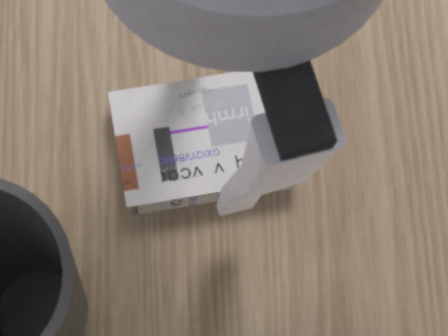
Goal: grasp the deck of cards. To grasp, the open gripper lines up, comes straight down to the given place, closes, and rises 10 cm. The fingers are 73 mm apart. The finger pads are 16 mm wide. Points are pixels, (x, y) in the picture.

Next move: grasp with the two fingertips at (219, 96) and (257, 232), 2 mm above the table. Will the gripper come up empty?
Yes.
